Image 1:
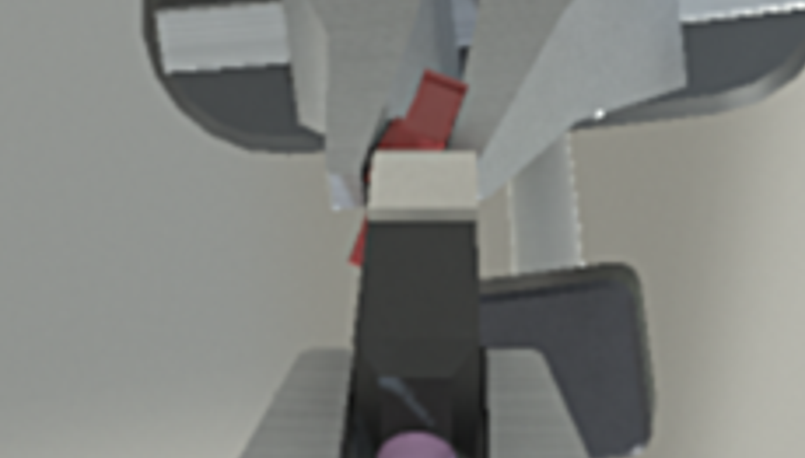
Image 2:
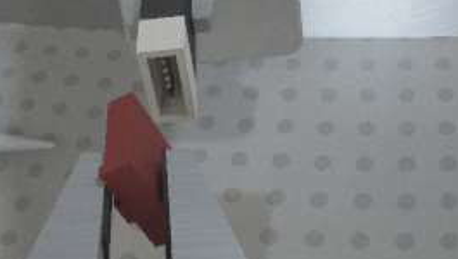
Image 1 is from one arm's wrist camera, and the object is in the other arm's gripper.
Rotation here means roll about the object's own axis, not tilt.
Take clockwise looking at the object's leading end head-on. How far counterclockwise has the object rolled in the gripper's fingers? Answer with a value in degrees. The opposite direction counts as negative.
-27
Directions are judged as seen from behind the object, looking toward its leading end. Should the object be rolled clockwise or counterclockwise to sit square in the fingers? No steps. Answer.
clockwise
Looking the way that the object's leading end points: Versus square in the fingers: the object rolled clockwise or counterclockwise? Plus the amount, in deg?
counterclockwise, 27°
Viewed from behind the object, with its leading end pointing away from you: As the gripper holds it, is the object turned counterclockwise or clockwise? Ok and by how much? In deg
counterclockwise, 27°
